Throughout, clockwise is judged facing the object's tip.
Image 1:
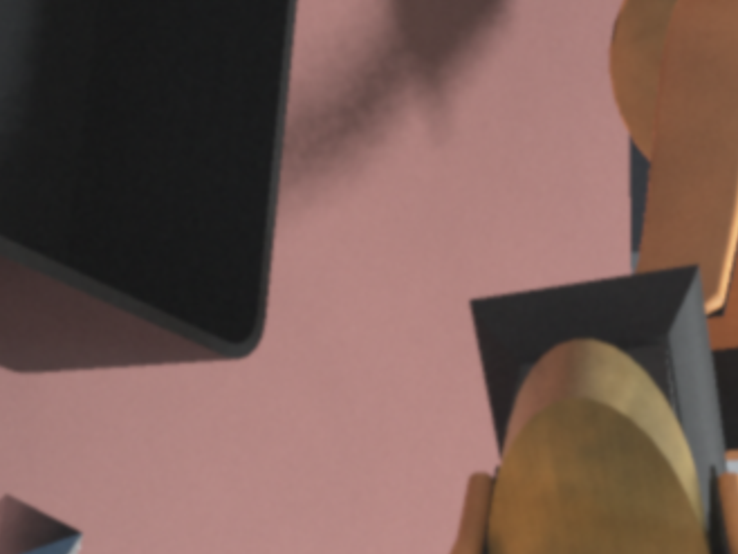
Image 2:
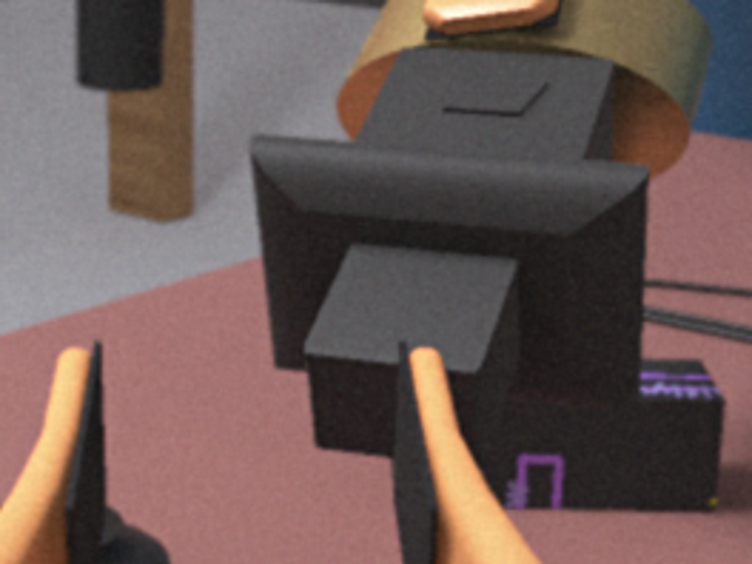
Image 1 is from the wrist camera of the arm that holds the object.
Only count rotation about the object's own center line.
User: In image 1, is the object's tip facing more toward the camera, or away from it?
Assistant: away
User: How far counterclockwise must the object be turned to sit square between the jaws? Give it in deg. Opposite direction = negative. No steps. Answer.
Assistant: 9
